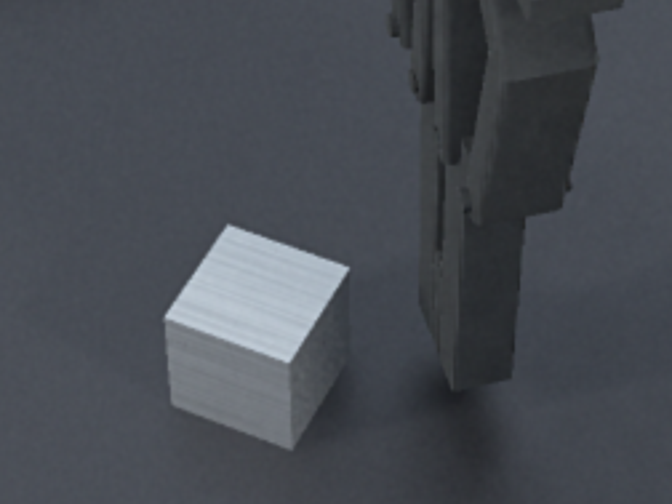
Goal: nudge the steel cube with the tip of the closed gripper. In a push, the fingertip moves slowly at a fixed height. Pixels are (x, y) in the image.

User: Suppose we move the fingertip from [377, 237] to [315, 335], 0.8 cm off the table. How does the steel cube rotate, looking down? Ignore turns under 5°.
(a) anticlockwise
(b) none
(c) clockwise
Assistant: c
